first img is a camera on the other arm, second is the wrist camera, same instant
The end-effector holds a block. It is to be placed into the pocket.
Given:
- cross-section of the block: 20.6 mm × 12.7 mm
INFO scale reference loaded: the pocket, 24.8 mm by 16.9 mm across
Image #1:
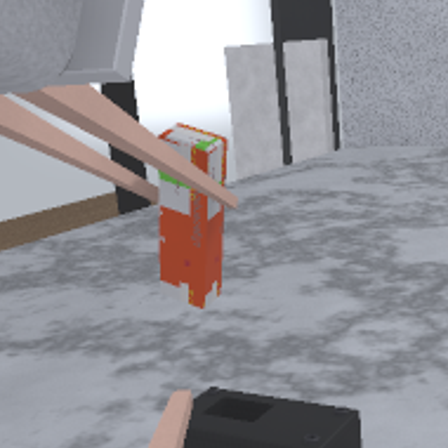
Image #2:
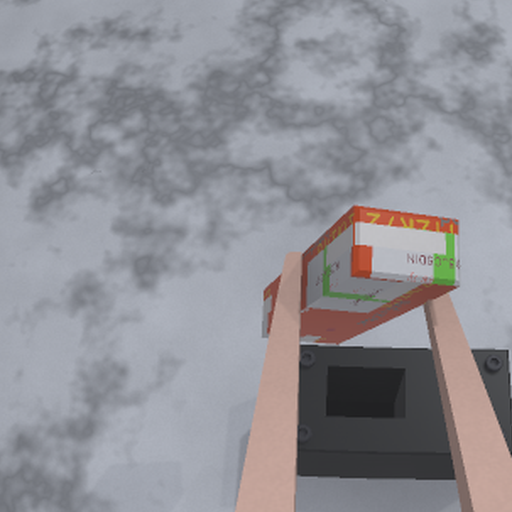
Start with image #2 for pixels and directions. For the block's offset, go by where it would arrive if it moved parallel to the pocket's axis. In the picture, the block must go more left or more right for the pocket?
More right
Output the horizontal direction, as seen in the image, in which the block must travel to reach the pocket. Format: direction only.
right
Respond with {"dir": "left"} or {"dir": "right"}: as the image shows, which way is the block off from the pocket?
{"dir": "left"}
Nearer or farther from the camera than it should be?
farther
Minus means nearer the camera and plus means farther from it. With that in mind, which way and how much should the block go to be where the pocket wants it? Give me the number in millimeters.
-4 mm
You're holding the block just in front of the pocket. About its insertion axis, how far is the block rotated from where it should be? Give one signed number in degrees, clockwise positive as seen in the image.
-3°
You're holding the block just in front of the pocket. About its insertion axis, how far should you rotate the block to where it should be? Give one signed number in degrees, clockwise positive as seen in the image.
+3°
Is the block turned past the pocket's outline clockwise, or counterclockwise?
counterclockwise
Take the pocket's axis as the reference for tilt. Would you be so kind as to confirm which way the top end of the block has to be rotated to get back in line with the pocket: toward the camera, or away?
Away
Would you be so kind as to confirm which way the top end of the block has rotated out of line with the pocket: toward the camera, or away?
Toward
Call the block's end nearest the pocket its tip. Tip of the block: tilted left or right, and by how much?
Left by 18°
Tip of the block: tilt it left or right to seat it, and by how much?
Right by 18°
